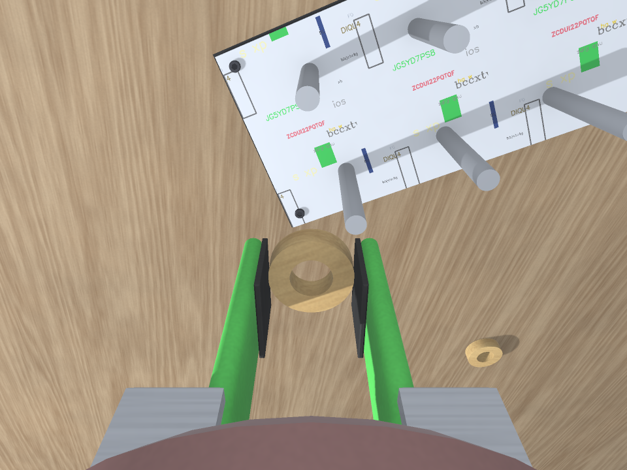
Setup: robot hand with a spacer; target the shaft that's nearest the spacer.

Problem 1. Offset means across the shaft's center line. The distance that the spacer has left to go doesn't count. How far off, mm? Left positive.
13.5 mm
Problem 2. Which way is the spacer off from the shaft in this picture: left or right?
left
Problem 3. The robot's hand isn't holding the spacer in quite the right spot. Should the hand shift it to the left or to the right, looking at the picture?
It should shift it to the right.
